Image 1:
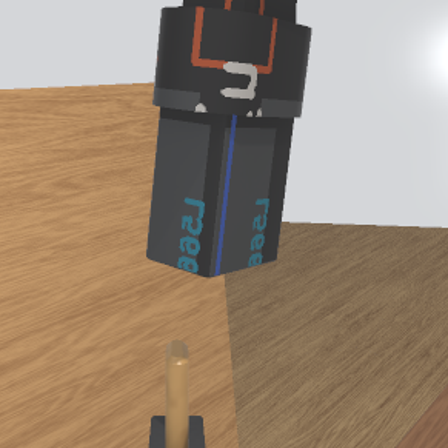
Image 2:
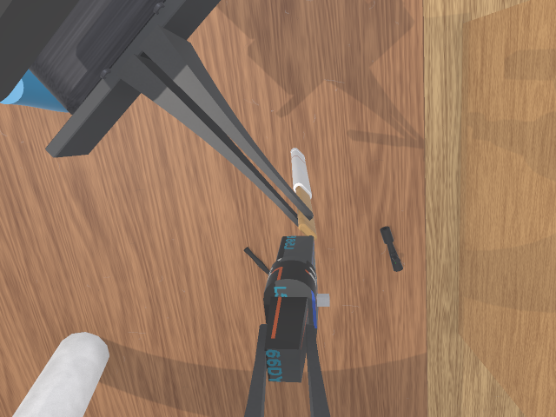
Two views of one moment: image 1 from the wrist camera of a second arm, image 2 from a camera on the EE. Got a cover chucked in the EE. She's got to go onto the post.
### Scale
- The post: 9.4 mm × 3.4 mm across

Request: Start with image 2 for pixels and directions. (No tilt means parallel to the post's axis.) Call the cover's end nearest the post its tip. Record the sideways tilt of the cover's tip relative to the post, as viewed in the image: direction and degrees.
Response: Right, 6°
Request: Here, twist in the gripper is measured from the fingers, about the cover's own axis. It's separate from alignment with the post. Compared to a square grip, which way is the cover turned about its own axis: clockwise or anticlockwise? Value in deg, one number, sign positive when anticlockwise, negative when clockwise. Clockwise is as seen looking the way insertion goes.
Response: 4
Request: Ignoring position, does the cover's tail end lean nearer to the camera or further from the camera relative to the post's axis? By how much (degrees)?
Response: Further, 1°
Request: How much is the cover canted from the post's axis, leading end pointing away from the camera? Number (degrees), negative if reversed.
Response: -1
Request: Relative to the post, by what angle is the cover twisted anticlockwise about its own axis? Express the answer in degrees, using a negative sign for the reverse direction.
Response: -40
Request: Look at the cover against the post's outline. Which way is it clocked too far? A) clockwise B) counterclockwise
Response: A
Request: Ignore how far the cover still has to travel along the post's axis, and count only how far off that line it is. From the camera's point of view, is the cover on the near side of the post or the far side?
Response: The far side.
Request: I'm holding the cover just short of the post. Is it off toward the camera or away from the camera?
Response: It's off away from the camera.
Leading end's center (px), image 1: [213, 259]
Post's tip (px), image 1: [177, 348]
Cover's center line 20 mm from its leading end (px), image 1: [227, 124]
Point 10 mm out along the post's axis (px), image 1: [177, 282]
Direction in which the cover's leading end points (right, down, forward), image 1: [-0.10, 0.98, 0.15]
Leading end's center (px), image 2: [299, 256]
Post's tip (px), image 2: [307, 233]
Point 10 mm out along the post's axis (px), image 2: [309, 244]
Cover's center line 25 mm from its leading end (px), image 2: [293, 296]
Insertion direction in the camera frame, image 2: [0.02, -0.35, 0.94]
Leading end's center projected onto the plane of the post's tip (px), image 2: [298, 241]
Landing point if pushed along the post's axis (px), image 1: [212, 348]
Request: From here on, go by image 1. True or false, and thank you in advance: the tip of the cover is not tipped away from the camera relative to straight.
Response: False
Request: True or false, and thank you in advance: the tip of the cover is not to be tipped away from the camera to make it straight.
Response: True
